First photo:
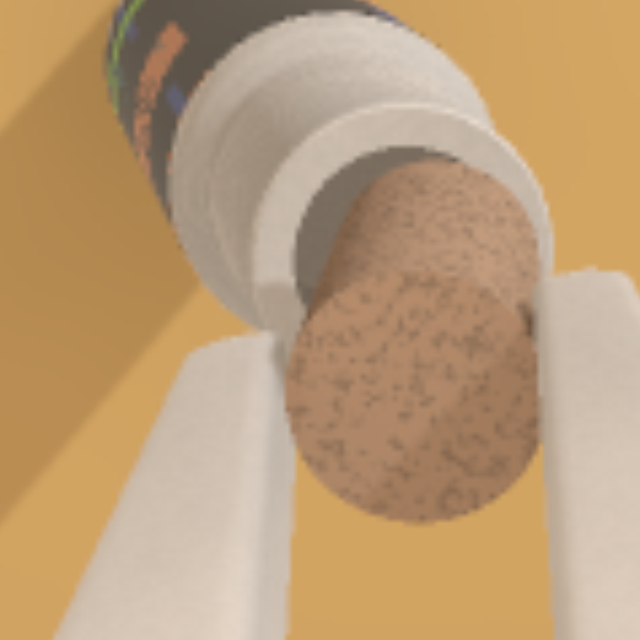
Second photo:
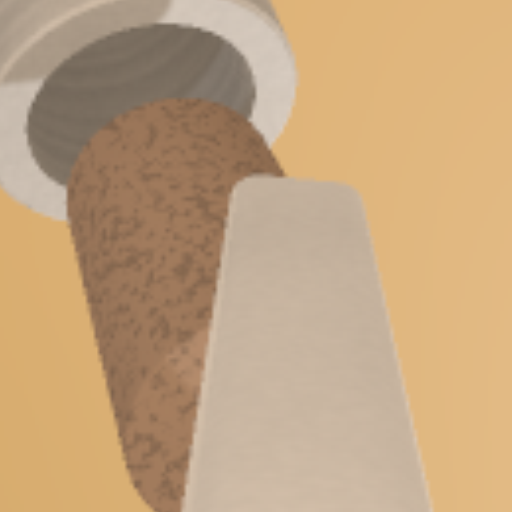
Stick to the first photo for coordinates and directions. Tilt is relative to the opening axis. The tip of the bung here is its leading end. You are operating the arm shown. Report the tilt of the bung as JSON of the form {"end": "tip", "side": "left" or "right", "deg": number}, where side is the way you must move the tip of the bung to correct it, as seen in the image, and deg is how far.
{"end": "tip", "side": "left", "deg": 13.1}
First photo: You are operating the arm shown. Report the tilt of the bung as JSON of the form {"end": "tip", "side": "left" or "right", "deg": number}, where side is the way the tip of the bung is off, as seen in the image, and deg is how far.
{"end": "tip", "side": "right", "deg": 13.1}
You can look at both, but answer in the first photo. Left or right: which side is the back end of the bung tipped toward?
Left
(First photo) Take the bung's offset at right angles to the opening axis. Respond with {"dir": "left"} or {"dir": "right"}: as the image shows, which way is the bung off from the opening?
{"dir": "right"}
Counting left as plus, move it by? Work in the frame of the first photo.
1.4 mm
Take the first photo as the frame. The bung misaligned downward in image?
No
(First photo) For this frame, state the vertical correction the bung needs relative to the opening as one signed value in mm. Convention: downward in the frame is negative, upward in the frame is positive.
-1.1 mm
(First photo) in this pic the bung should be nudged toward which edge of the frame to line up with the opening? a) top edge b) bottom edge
b
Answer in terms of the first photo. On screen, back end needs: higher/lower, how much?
Higher, 7.4°
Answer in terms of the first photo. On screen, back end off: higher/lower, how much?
Lower, 7.4°
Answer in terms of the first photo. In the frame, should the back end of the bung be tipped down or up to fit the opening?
up
